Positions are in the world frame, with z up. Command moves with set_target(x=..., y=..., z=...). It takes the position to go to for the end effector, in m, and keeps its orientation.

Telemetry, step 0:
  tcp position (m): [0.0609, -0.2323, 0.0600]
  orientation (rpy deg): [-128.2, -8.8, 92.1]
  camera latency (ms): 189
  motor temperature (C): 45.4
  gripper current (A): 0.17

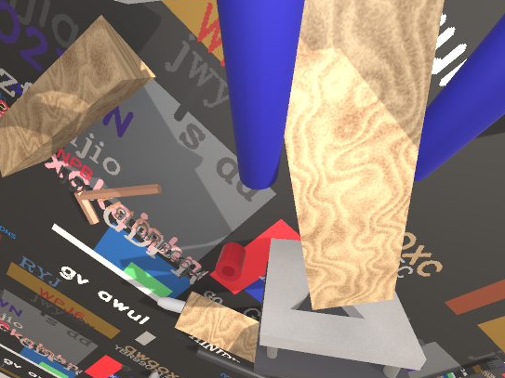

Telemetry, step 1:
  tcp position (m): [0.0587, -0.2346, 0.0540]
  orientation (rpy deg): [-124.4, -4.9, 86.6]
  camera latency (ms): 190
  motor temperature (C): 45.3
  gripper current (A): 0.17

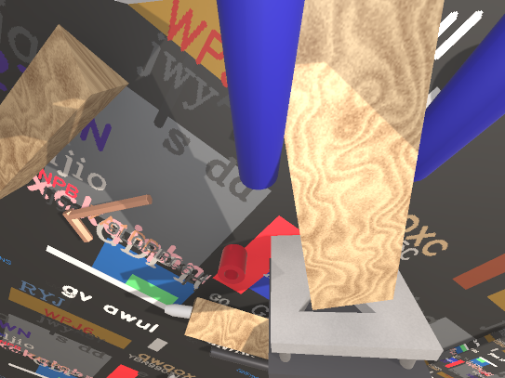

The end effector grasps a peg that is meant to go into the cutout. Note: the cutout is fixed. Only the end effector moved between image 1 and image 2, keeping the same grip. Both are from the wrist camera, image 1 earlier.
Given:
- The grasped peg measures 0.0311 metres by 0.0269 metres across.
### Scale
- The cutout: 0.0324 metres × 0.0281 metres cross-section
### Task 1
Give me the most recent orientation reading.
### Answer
[-124.4, -4.9, 86.6]

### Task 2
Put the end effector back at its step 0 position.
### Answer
set_target(x=0.0609, y=-0.2323, z=0.0600)

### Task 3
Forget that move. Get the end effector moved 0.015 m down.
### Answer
set_target(x=0.0587, y=-0.2346, z=0.0390)
